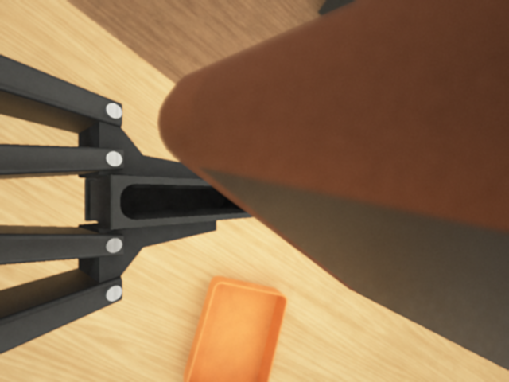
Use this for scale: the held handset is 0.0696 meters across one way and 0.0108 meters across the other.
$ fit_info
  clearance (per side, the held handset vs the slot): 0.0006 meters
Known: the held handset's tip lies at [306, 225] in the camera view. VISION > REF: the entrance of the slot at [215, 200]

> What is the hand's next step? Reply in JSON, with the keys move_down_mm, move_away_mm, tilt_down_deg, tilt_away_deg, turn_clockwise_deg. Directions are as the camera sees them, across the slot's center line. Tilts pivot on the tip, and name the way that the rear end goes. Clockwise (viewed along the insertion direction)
{"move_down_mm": -5.2, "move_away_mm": 12.5, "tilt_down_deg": -11, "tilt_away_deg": -1, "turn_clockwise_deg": -30}
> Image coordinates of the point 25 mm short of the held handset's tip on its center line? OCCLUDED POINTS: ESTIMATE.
[471, 283]
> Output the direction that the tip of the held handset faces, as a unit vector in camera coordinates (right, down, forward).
[-0.64, -0.19, 0.74]
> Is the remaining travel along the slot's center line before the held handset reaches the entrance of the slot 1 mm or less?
no
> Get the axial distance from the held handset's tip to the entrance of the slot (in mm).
54.5 mm
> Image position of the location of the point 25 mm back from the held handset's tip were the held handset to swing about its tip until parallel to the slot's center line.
[476, 245]
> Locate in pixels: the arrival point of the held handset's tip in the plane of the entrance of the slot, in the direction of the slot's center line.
[186, 211]
